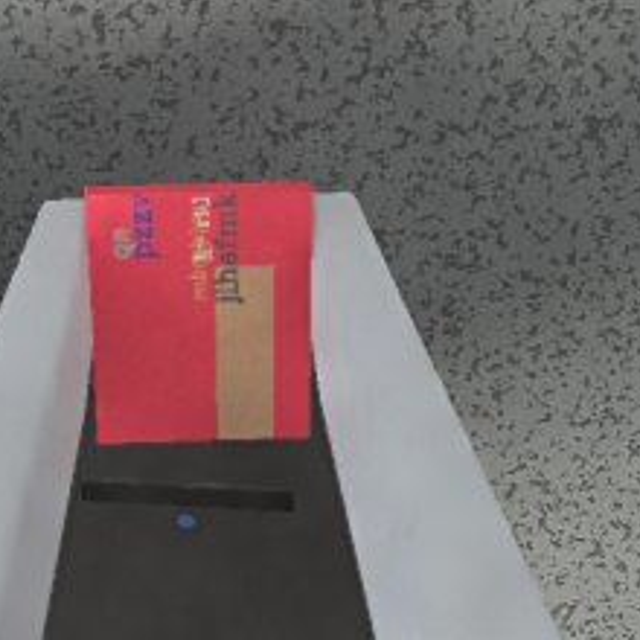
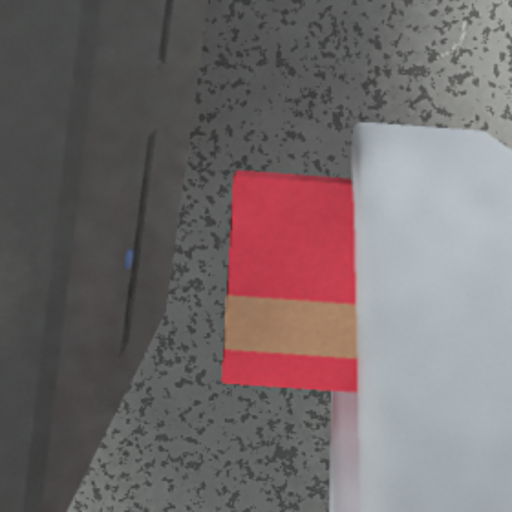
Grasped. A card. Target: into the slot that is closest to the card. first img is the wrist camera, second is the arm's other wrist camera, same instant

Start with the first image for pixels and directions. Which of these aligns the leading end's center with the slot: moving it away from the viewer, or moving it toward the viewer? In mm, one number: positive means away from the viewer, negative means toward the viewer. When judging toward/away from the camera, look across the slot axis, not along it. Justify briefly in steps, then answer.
The first image: leading end at (204, 435), slot at (187, 493)
The second image: leading end at (228, 277), slot at (138, 243)
Let g be the gap along the axis, d the offset away from the first image's camera, and s the offset to the right in the first image
s ≈ 1.4 mm
In the first image it looks 6.3 mm out along the axis: 0.73 g + 0.68 d = 6.3
In the second image it looks 10.3 mm out along the axis: 0.98 g + 0.17 d + 0.06 s = 10.3
Solving: g = 10.8 mm, d = -2.4 mm
Final answer: 2.4
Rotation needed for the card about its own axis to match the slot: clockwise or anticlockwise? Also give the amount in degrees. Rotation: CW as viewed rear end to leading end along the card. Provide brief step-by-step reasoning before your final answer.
Across its leading end, its midline runs from (98, 438) to (308, 431)
Matched to the slot, that would run from (98, 436) to (309, 434)
So it's rolled about 2° anticlockwise
Final answer: 2 degrees clockwise
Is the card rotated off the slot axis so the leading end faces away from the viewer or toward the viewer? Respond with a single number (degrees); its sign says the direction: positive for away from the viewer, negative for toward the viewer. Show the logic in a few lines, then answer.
If it were straight, the card would be seen about 49° from end-on
It's seen about 50° from end-on
Its rear end leans 50 - 49 = 1° away from the viewer, so its leading end points toward the viewer
Final answer: -1
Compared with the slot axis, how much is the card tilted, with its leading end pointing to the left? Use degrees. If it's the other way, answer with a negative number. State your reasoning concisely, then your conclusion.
Leading end at (204, 435)
30 mm back along its center line: (199, 204)
If it were straight, that would be at (222, 207)
The difference has a component of 23.4 px to the left
At about 9.39 px/mm, that's 23.4 / 9.39 = 2.5 mm
Its rear end leans asin(2.5 / 30) = 5° that way, so its leading end points to the right
Final answer: -5
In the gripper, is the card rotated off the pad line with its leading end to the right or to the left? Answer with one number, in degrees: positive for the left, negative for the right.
0
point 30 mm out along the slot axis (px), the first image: (203, 279)
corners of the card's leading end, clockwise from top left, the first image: (99, 432), (308, 425), (309, 438), (98, 445)
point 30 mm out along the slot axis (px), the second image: (401, 284)
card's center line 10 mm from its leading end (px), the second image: (318, 284)
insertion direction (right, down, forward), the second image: [-0.99, -0.16, -0.01]
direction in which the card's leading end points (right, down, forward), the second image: [-1.00, -0.07, -0.01]
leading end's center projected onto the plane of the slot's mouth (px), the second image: (131, 262)
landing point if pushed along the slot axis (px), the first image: (198, 509)
